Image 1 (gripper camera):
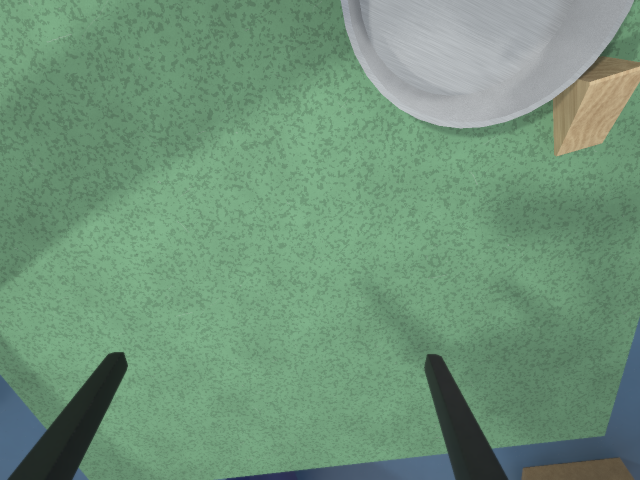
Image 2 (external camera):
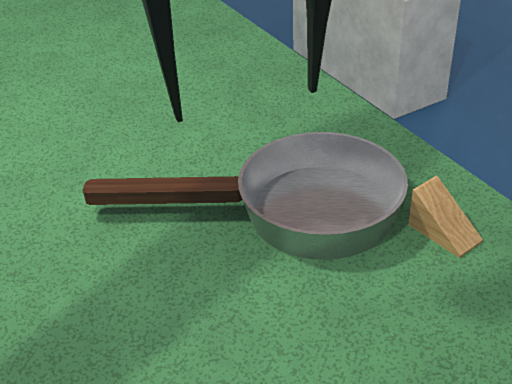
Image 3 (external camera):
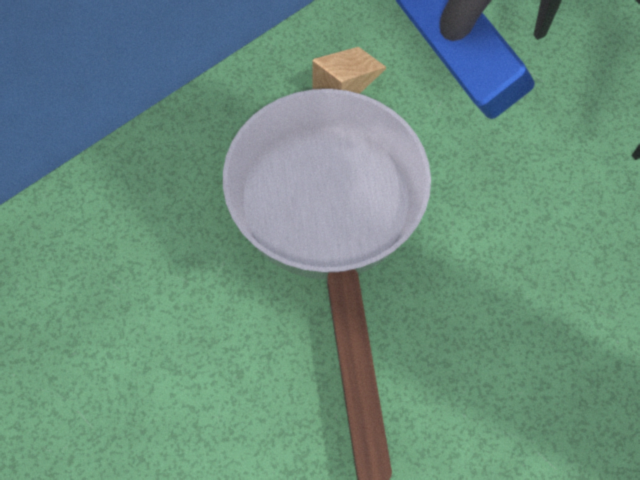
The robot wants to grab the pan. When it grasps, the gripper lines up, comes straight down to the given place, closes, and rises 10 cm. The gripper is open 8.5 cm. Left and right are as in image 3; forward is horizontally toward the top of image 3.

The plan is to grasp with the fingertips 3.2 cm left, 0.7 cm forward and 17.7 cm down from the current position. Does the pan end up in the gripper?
No
